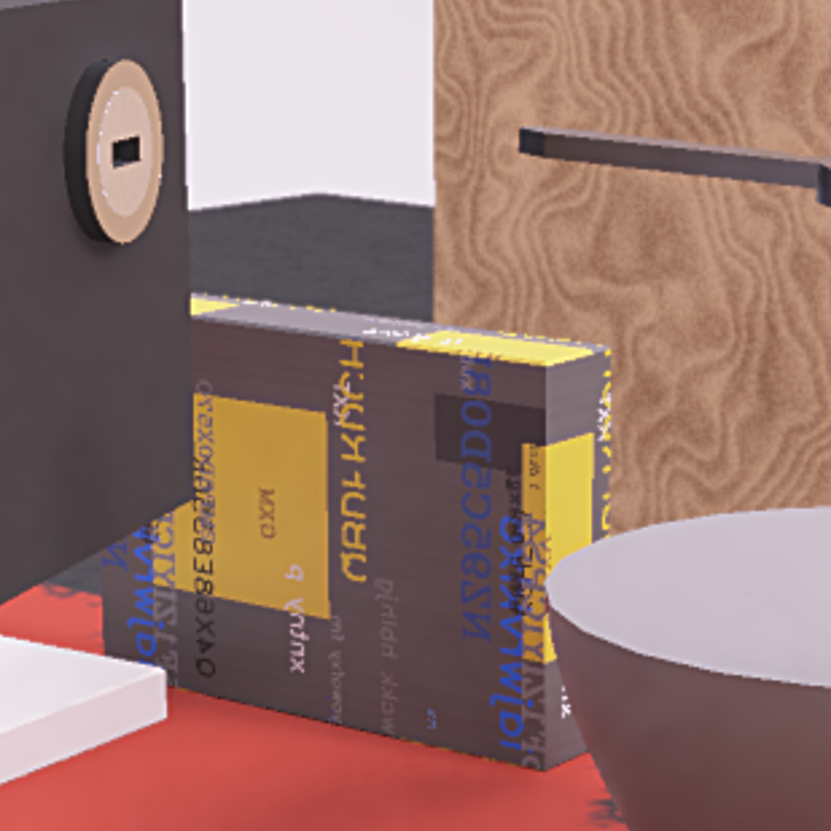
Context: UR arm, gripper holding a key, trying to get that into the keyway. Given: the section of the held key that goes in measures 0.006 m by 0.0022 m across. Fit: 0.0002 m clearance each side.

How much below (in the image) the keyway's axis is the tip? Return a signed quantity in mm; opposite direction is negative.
-2.4
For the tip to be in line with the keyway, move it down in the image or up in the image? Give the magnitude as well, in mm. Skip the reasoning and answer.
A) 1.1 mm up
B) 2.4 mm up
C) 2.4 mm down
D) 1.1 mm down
C
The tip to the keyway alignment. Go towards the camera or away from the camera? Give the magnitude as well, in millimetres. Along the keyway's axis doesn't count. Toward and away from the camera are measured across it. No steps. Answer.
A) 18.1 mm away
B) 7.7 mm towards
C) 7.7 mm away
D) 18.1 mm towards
C
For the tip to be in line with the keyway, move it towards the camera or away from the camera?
Away
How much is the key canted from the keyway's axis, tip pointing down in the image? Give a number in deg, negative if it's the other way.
-4.1
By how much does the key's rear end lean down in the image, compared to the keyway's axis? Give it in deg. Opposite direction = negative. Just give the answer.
4.1
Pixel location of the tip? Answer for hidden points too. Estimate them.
[521, 139]
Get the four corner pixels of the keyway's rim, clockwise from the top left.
[111, 142], [139, 135], [140, 161], [111, 169]
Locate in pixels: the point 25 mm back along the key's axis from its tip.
[801, 170]
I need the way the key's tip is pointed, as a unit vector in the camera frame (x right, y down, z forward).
[-0.95, -0.15, 0.28]
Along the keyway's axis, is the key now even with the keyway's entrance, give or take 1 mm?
No
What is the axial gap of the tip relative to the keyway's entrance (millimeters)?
41.3 mm
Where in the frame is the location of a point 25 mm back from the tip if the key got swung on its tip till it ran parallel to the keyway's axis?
[802, 148]
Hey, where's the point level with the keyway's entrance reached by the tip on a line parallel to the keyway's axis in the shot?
[91, 124]
